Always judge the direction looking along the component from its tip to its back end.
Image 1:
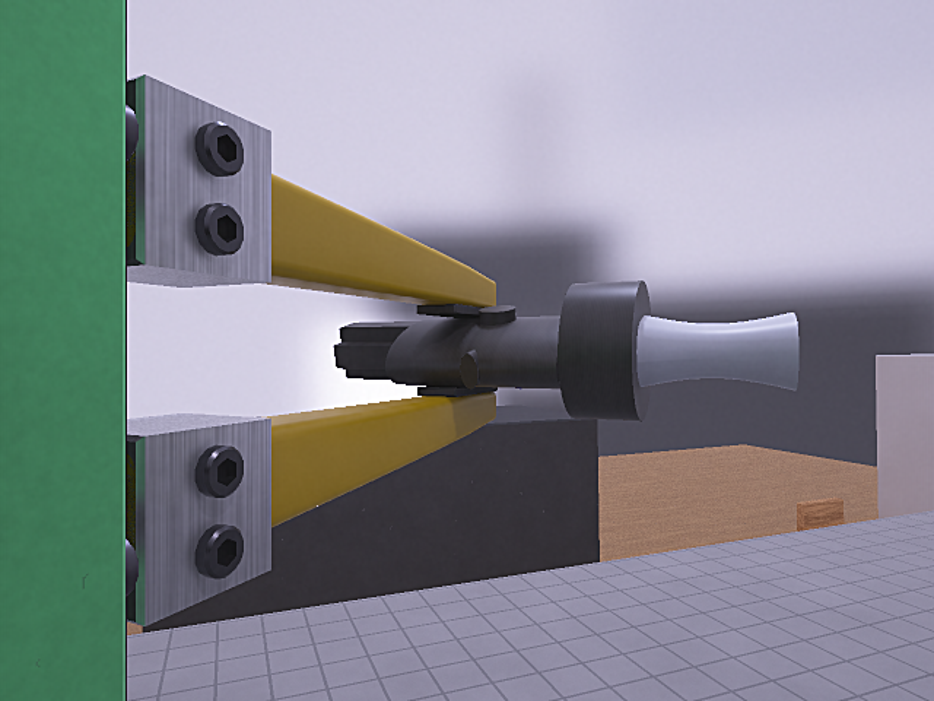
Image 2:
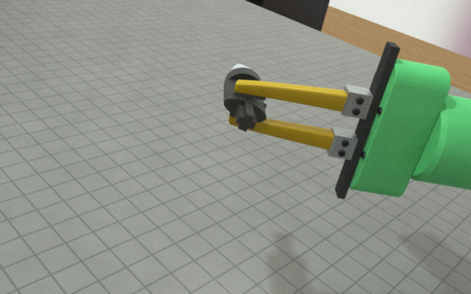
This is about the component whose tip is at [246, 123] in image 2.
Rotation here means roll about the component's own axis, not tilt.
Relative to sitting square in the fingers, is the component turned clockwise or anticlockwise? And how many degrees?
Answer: 14 degrees clockwise
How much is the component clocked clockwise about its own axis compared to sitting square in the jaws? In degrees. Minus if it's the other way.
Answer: 14
